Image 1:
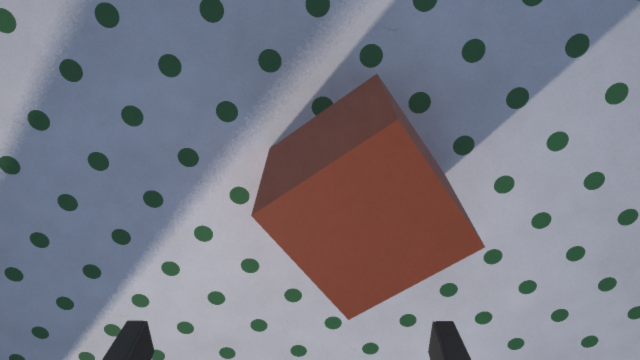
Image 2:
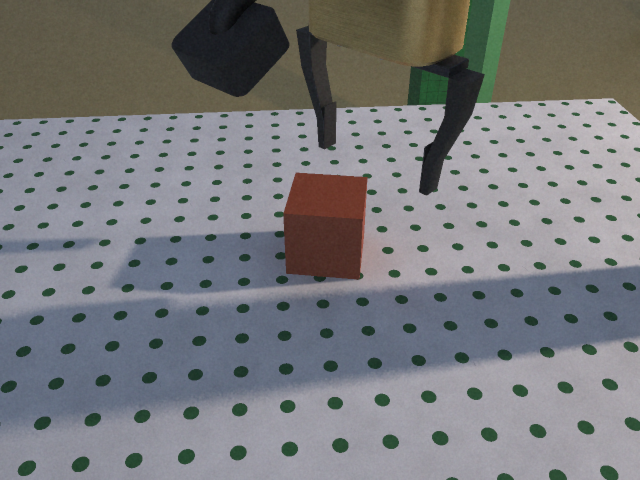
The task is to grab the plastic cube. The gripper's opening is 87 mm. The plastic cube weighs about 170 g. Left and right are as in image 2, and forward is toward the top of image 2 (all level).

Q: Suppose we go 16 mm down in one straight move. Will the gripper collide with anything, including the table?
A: No
